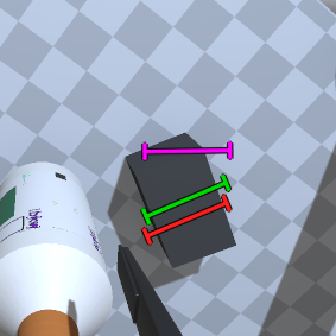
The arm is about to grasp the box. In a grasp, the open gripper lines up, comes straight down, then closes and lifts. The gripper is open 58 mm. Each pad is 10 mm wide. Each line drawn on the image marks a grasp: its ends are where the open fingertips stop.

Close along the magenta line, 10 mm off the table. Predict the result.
A finger hits the box on the way in.
